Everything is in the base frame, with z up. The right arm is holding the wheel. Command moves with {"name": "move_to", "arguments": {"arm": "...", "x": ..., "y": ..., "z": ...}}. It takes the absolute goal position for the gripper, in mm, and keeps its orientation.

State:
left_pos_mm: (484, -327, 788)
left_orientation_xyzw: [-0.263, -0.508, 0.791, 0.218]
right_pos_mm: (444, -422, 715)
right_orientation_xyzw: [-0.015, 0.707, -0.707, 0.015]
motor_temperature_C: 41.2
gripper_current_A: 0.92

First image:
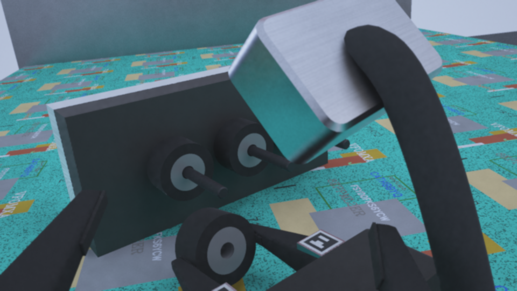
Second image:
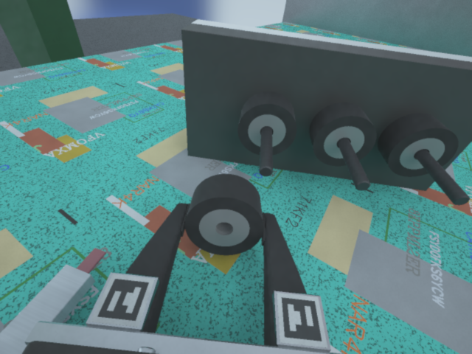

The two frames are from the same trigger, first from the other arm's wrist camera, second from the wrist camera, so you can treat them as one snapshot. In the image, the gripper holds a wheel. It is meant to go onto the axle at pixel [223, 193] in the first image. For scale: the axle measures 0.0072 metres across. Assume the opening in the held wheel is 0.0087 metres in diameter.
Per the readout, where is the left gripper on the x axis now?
484
